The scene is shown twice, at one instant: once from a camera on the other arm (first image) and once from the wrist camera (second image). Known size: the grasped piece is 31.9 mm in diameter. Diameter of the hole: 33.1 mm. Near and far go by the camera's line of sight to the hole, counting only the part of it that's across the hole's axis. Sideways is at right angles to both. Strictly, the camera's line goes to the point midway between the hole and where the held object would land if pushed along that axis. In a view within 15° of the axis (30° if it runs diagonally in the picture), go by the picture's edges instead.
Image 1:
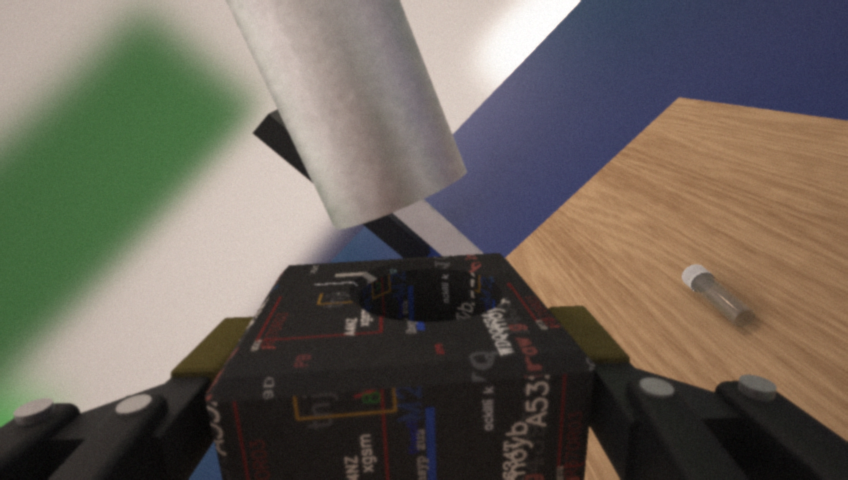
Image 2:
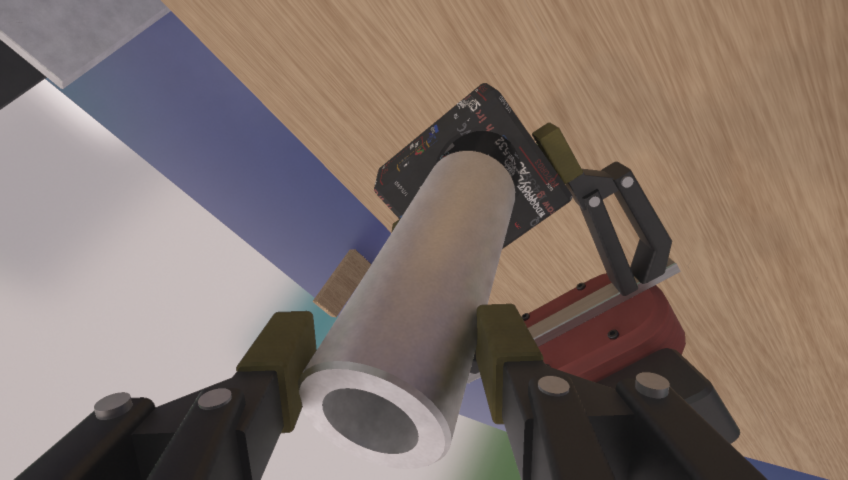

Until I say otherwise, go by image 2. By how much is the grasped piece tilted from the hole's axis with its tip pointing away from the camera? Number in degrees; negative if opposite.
-1
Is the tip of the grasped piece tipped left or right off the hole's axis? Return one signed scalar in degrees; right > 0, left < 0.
+21
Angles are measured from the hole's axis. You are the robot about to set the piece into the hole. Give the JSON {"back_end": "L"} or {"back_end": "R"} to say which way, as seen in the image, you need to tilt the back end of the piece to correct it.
{"back_end": "R"}
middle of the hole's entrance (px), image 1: [429, 285]
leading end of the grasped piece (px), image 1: [400, 198]
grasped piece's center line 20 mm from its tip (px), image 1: [363, 112]
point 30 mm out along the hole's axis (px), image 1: [425, 153]
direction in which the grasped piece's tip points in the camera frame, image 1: [0.38, 0.89, 0.23]
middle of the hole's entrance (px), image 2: [480, 173]
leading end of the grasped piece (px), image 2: [470, 192]
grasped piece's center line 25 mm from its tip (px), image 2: [454, 229]
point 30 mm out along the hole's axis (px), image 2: [493, 199]
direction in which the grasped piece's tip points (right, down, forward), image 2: [0.29, -0.55, 0.78]
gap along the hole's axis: 20 mm
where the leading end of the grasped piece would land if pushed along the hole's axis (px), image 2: [464, 176]
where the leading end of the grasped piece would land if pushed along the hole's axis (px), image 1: [404, 281]
